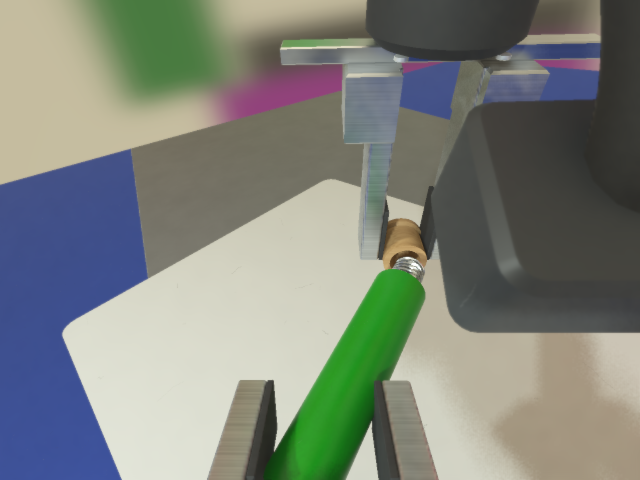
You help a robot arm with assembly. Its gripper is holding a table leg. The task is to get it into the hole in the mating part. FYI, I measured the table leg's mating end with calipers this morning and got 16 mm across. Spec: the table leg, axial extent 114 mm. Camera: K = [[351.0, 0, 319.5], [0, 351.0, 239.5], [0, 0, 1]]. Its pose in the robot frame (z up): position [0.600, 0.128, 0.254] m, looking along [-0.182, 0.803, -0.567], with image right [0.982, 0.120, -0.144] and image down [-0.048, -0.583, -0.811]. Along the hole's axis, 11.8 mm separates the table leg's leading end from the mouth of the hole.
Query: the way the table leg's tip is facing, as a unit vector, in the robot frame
[0.37, 0.93, -0.03]
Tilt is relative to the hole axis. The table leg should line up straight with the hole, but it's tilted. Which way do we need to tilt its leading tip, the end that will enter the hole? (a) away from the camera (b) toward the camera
b
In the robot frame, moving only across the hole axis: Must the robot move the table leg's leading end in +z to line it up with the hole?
No
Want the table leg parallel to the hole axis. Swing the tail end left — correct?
No
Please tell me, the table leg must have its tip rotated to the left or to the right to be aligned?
To the left.
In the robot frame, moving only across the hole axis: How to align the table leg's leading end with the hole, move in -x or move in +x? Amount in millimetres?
-x, 0.6 mm
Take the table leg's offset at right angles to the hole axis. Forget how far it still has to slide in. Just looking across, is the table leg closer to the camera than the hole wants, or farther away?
closer
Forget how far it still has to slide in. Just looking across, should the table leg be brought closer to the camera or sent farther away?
farther away
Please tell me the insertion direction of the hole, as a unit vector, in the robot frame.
[-0.10, 0.99, 0.05]
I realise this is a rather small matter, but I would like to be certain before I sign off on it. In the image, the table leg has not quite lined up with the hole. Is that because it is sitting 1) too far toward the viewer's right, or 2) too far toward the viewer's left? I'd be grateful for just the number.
1
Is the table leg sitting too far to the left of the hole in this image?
No
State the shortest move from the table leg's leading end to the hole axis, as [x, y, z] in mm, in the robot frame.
[-0.6, 0.3, -6.1]
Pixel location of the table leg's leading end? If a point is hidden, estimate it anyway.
[410, 268]
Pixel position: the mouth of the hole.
[405, 262]
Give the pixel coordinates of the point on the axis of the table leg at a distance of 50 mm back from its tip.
[373, 340]
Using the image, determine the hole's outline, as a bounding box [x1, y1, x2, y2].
[389, 250, 420, 273]
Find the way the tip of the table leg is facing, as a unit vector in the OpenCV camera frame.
[0.48, -0.54, 0.69]
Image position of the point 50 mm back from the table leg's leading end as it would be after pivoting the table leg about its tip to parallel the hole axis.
[433, 353]
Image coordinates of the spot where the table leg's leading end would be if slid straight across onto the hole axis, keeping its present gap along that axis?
[408, 277]
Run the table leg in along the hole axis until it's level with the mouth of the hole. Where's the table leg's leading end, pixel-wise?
[406, 253]
